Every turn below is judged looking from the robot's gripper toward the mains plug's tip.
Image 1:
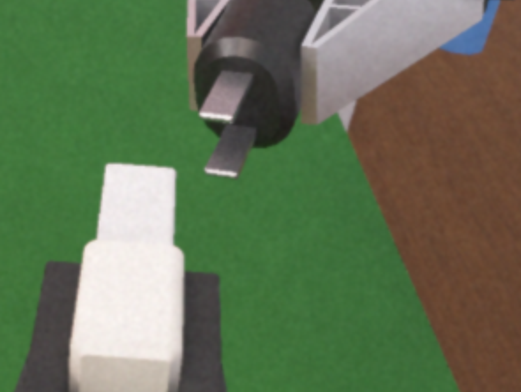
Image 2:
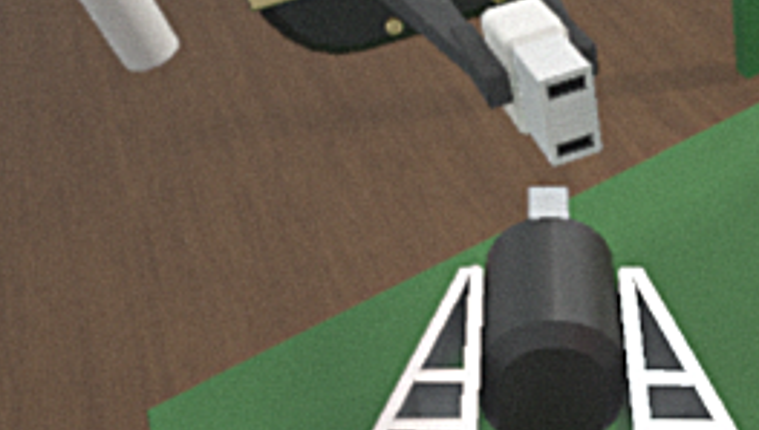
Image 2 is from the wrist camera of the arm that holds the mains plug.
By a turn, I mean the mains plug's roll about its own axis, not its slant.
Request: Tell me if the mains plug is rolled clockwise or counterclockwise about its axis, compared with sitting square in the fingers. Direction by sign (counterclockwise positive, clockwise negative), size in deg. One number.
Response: 0
